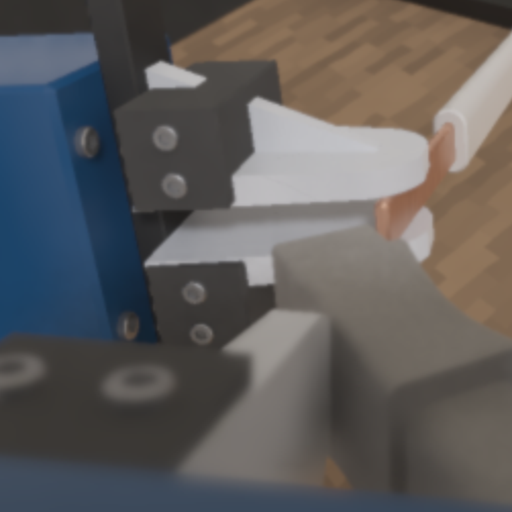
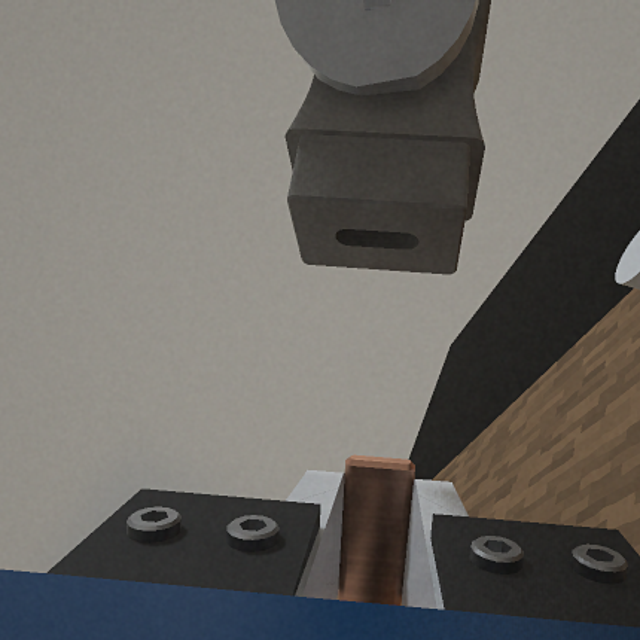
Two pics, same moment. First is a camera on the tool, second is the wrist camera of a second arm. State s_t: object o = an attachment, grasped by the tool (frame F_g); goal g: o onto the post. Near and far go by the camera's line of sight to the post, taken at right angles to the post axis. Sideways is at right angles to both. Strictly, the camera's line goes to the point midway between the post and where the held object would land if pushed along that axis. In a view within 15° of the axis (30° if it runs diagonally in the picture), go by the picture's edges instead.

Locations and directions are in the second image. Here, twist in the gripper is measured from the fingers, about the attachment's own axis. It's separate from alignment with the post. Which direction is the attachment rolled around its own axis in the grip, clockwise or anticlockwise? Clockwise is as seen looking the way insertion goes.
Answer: anticlockwise
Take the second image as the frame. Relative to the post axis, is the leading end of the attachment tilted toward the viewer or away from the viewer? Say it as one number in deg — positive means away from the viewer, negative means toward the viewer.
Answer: -44
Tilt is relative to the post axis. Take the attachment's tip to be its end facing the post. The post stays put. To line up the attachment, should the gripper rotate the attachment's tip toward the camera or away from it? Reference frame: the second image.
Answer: Rotate the tip 44° away from the camera.
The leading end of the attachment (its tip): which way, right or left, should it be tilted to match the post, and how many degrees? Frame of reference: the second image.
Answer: Right, 2°
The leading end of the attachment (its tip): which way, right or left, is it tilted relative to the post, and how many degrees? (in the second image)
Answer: Left, 2°
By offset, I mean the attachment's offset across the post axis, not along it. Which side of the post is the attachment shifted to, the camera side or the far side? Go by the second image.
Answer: The far side, 3 mm.
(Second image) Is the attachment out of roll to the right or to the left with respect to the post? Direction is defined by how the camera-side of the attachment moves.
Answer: left
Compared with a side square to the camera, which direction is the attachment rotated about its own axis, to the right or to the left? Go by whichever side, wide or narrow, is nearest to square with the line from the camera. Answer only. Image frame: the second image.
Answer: left
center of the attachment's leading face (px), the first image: [326, 303]
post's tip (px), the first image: [381, 229]
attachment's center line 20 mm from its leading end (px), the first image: [392, 384]
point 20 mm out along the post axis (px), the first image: [335, 287]
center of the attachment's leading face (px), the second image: [376, 239]
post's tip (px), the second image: [380, 459]
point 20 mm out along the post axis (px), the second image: [392, 314]
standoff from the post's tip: 29 mm
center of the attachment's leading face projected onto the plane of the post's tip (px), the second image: [362, 449]
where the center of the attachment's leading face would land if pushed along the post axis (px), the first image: [394, 215]
